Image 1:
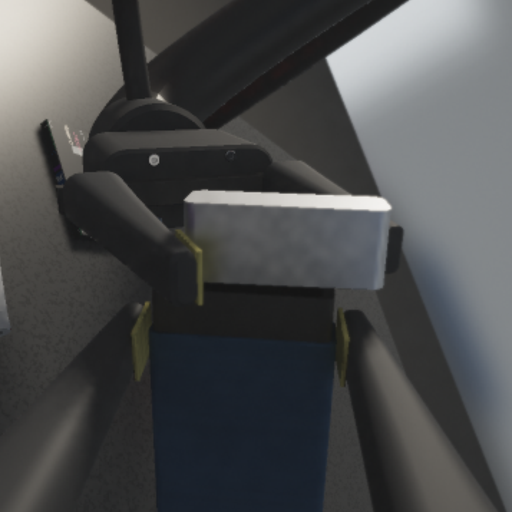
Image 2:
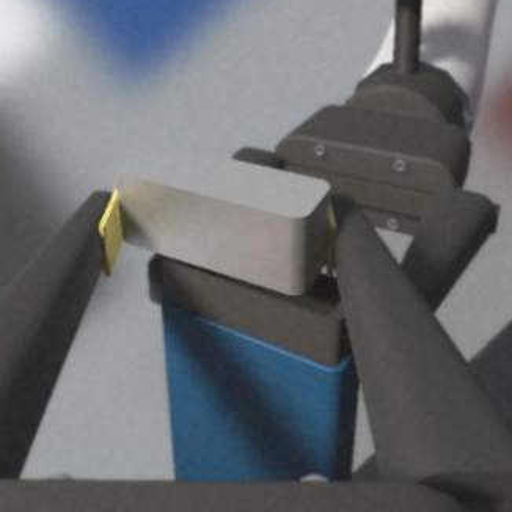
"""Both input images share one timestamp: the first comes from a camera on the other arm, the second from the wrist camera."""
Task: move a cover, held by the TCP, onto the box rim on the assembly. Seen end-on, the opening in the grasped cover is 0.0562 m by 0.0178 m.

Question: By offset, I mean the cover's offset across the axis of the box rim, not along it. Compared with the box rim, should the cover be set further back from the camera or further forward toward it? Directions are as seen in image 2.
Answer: Further forward
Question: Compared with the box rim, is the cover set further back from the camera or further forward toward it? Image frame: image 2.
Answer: Further back
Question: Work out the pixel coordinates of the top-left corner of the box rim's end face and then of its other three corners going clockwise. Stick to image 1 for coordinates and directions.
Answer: (164, 269), (333, 279), (335, 299), (149, 288)
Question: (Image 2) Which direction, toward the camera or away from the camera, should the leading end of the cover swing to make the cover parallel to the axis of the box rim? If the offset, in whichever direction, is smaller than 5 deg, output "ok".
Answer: ok
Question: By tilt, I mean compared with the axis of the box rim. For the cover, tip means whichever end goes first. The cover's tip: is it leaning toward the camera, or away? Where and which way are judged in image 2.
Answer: away
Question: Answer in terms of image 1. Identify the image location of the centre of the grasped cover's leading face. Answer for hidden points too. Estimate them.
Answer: (284, 275)
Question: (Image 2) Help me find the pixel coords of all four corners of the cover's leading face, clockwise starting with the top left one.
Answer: (117, 240), (157, 207), (331, 256), (303, 300)
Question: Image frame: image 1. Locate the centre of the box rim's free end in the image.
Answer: (244, 283)
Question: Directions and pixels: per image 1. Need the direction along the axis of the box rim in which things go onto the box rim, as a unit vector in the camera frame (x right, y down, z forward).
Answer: [-0.03, 0.94, 0.35]
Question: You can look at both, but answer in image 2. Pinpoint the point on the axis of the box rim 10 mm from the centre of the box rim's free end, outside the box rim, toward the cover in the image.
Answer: (258, 241)
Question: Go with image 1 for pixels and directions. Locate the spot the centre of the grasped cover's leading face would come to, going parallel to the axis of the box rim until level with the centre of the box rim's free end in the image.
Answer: (283, 286)
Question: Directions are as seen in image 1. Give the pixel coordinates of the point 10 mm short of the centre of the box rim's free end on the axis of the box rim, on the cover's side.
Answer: (245, 253)
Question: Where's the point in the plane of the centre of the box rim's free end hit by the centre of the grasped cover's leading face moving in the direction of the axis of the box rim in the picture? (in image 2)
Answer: (221, 258)
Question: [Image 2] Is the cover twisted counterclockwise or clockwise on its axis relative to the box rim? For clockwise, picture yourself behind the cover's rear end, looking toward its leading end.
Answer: counterclockwise
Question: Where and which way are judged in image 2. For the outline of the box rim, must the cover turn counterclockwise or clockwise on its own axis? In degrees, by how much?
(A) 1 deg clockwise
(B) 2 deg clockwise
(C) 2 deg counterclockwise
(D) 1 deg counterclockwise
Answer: B
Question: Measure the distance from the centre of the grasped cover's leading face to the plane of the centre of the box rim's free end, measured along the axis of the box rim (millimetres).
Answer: 3.5 mm
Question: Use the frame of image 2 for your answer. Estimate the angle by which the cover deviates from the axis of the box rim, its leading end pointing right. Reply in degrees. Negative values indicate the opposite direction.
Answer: 1
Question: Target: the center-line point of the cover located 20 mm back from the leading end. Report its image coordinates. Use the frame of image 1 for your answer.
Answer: (286, 211)
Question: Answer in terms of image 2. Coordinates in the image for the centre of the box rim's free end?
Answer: (258, 272)
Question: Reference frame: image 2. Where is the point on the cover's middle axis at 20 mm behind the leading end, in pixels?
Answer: (218, 187)
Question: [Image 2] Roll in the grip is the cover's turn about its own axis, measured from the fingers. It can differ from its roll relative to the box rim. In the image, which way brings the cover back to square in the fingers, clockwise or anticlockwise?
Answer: anticlockwise
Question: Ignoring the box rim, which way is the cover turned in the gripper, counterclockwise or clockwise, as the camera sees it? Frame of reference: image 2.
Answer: It's turned clockwise in the gripper.
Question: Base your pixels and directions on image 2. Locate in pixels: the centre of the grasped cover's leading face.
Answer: (221, 248)
